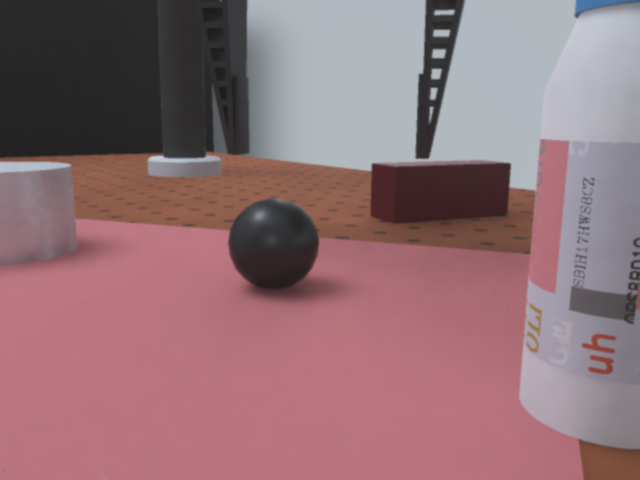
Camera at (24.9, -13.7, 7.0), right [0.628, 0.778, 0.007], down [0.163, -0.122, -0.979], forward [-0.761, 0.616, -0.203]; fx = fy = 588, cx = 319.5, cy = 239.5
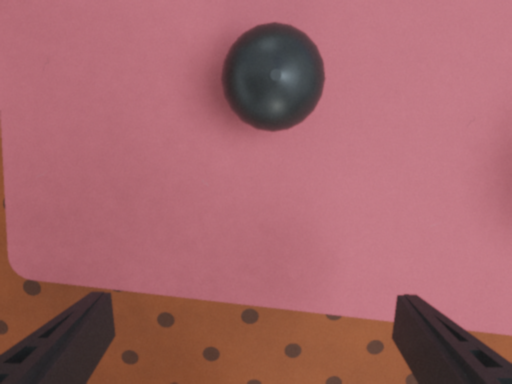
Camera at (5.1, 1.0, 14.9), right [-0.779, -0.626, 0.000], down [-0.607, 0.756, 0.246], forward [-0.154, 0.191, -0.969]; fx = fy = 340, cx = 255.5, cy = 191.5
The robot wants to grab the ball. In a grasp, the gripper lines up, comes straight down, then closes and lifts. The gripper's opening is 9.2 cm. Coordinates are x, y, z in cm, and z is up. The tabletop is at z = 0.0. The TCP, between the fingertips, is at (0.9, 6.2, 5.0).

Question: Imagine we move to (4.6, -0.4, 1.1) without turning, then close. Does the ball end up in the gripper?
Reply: Yes.

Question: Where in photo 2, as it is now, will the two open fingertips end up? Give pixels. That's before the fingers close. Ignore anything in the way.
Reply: (168, 83) and (406, 86)

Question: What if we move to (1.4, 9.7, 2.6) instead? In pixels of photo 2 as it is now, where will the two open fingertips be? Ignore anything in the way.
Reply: (82, 329) and (303, 331)

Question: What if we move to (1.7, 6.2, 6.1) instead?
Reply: (75, 321) and (388, 323)
